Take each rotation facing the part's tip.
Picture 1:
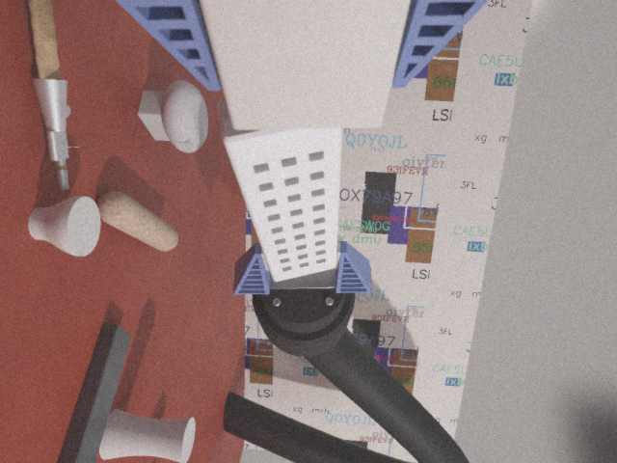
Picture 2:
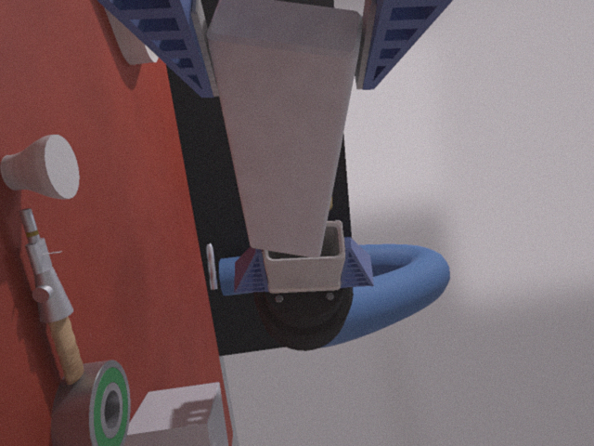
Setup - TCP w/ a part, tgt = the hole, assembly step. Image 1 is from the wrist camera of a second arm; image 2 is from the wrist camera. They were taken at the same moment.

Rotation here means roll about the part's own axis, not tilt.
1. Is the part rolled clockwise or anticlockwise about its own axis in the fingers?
anticlockwise
